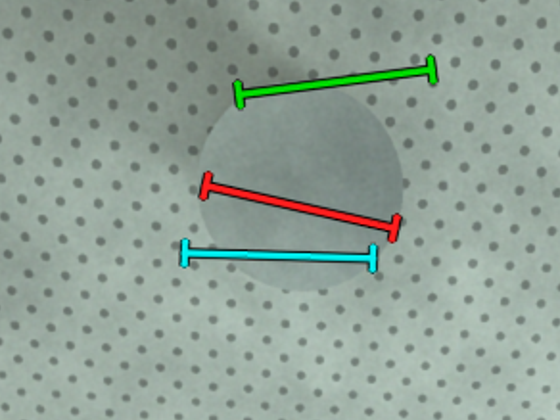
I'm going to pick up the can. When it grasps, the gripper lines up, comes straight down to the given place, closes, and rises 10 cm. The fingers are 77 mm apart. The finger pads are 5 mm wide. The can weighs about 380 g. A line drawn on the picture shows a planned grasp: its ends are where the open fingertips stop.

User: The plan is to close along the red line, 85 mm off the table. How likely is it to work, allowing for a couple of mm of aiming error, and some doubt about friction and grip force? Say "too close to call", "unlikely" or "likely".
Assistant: likely
